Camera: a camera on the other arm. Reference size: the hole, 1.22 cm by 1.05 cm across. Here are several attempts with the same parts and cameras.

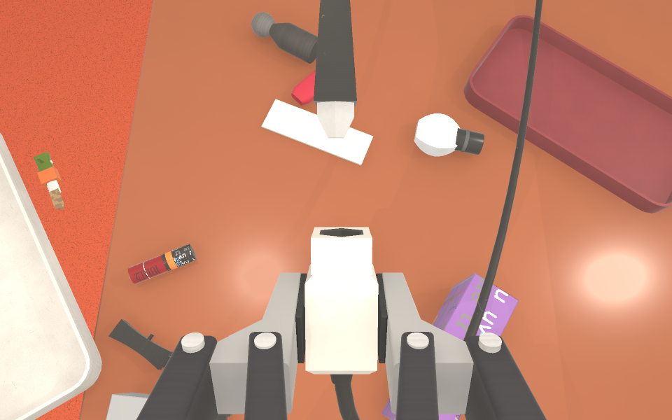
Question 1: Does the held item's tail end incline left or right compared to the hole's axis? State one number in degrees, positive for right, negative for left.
-0.1

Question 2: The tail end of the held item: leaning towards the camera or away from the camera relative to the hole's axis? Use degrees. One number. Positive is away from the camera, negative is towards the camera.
1.3

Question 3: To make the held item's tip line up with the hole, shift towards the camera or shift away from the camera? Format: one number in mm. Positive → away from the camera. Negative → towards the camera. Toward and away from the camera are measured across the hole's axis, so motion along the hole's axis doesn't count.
4

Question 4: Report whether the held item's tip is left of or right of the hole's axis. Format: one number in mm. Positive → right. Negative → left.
-1
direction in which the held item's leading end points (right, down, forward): [0.00, 0.99, 0.11]

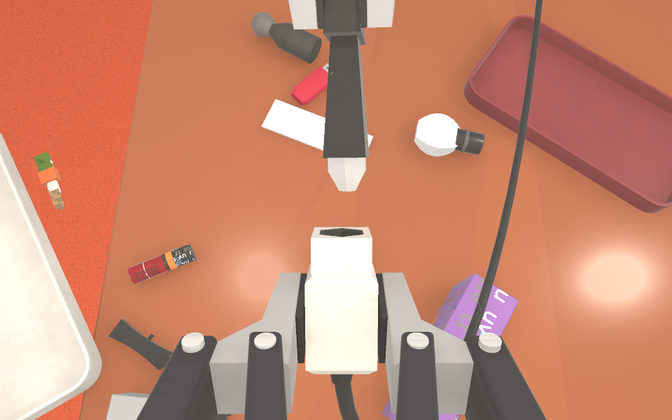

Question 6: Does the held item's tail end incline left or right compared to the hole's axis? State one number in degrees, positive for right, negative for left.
-0.9

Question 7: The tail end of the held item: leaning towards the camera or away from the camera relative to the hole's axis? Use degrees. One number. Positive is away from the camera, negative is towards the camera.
-0.3

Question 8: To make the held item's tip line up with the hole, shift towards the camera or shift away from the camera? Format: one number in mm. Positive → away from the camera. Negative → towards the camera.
6

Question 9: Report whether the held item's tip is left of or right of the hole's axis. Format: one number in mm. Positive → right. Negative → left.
2
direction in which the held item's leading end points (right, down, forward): [0.01, 0.99, 0.14]

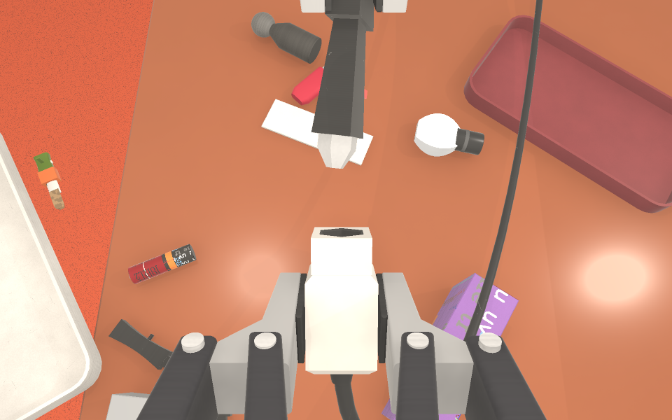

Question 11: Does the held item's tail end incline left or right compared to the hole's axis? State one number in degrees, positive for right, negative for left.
6.3

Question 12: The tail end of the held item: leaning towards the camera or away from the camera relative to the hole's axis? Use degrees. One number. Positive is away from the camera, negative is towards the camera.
-0.1

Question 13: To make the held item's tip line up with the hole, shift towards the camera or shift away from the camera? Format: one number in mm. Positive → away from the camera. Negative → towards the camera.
-1

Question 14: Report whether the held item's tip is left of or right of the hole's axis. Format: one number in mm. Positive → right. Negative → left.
-2
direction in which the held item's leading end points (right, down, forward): [-0.11, 0.98, 0.13]

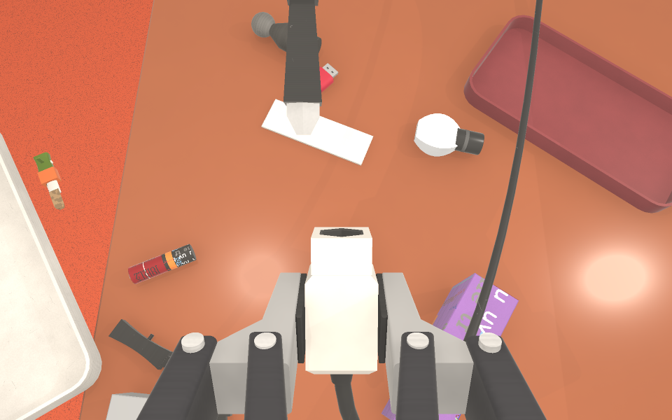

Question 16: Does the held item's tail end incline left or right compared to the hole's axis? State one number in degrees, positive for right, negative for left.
0.1

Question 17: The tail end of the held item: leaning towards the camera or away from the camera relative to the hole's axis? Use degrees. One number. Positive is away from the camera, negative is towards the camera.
0.0

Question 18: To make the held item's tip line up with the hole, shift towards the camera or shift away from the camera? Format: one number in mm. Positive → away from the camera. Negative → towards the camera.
-11

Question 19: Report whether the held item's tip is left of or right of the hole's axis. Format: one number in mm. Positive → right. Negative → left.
-10
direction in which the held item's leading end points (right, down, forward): [0.00, 0.99, 0.14]

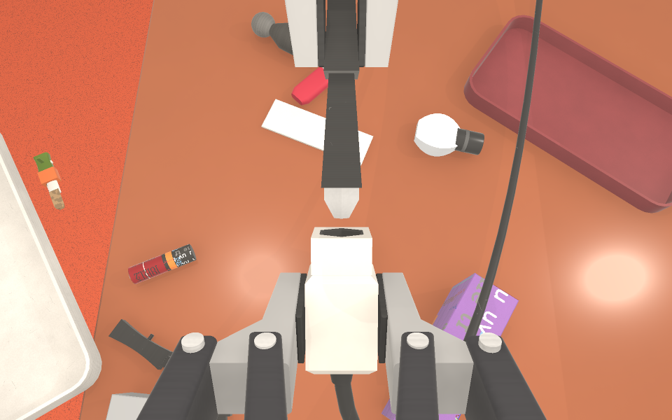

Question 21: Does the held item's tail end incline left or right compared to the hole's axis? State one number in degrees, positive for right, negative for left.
0.0

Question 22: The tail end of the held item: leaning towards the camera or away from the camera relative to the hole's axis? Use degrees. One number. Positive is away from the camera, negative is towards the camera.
0.0

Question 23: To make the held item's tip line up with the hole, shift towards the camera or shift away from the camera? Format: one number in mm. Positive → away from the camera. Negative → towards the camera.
0

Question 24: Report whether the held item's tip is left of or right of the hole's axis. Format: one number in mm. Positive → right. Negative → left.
0
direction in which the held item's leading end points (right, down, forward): [0.00, 0.99, 0.14]

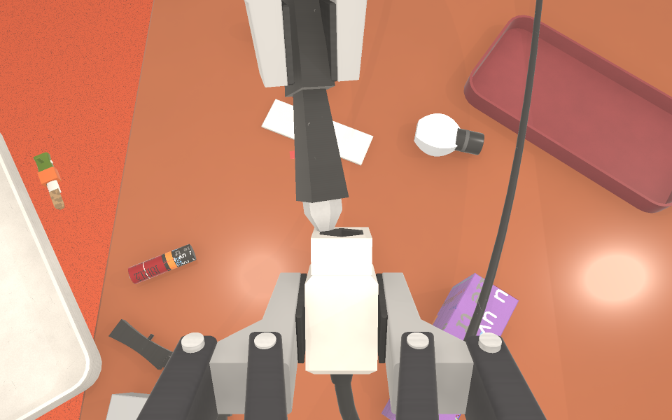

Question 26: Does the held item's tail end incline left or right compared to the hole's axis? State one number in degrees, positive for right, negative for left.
-6.4

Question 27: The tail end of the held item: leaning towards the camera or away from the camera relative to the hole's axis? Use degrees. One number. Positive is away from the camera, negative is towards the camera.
1.1

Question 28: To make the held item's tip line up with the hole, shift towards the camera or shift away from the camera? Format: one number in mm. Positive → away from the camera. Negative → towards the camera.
-1

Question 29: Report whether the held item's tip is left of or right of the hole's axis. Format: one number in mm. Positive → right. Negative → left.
-4
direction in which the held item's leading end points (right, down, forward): [0.11, 0.99, 0.12]
